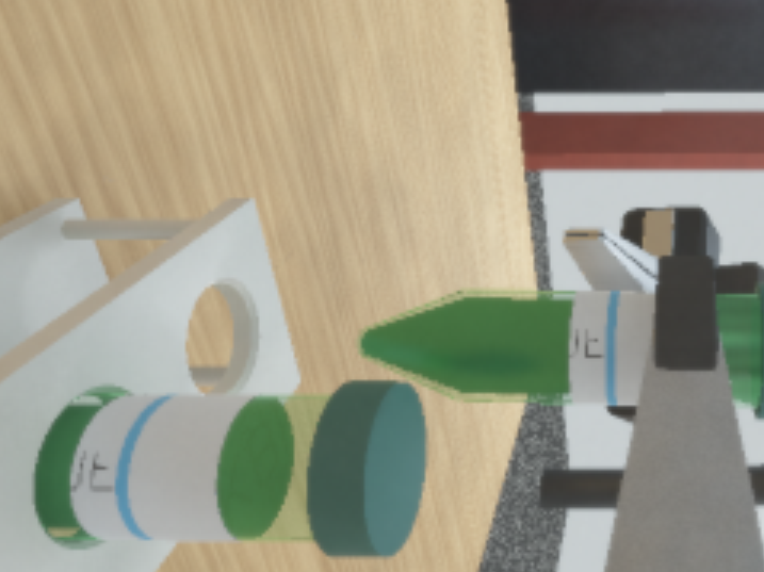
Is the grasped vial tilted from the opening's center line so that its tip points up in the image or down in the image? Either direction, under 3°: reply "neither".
neither
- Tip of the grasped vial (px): [362, 342]
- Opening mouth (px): [225, 339]
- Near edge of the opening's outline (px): [190, 339]
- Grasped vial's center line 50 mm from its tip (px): [597, 347]
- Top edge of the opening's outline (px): [229, 283]
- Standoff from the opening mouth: 30.9 mm
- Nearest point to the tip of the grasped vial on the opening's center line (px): [366, 339]
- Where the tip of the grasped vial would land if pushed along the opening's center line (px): [219, 342]
